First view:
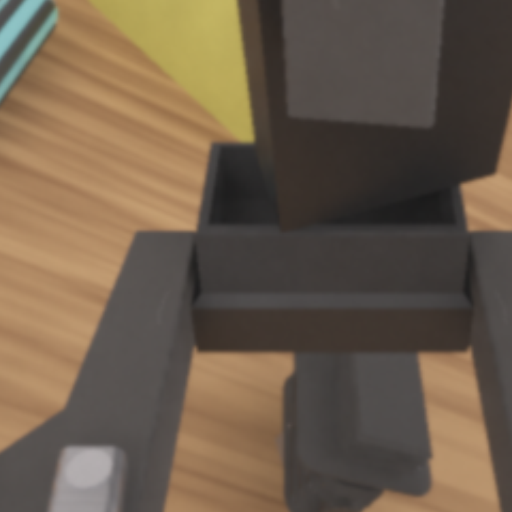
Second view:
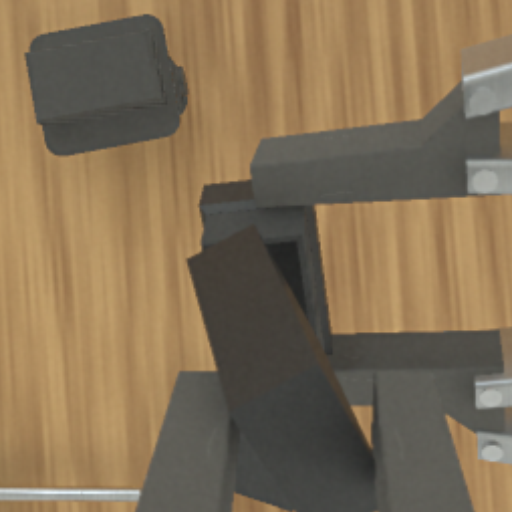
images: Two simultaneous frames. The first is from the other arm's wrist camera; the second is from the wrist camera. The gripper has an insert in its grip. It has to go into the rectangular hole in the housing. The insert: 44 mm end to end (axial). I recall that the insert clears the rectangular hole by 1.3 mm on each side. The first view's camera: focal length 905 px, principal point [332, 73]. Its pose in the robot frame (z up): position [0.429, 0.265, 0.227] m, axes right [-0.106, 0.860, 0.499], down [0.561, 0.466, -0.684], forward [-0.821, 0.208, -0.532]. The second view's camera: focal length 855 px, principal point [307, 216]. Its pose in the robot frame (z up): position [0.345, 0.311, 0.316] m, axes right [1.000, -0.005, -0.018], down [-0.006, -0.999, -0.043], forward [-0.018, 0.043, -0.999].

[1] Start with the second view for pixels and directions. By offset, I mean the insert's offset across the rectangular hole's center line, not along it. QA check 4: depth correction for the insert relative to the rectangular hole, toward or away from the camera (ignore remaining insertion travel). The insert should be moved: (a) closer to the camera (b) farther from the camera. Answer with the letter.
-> b
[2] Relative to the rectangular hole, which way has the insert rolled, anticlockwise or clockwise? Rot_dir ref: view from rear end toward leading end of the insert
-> Anticlockwise
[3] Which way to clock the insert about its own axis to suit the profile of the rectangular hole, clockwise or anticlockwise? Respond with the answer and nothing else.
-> Clockwise
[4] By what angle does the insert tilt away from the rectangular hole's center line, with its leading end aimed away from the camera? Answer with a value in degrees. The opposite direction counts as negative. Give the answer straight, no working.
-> 3
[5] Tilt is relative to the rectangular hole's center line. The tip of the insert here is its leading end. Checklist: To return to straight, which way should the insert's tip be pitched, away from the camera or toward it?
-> The tip should be pitched 3° toward the camera.
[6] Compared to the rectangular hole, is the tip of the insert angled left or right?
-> Left.
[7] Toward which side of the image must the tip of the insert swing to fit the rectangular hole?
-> Right
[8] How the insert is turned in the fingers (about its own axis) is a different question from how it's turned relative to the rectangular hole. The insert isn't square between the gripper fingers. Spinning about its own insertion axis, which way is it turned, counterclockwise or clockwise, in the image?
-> counterclockwise
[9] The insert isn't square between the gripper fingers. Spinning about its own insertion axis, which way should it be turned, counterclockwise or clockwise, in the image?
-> clockwise
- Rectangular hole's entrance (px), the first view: [332, 183]
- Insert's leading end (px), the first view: [374, 163]
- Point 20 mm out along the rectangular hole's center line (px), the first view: [332, 66]
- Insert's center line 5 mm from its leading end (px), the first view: [375, 141]
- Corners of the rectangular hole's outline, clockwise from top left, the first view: [220, 146], [444, 146], [456, 225], [207, 225]
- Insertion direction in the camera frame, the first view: [0.00, 0.82, 0.57]
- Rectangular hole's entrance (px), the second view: [265, 318]
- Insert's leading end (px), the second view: [256, 303]
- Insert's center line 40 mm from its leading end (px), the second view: [311, 442]
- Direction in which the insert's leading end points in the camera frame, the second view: [-0.26, -0.43, 0.87]
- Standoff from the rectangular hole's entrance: 3.1 mm
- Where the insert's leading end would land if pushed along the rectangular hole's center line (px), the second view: [257, 294]
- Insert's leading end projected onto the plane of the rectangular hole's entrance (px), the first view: [373, 179]
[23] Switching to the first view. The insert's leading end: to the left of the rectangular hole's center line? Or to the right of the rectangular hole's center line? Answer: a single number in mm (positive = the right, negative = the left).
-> 5.8
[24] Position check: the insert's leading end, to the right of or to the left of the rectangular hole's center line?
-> Right
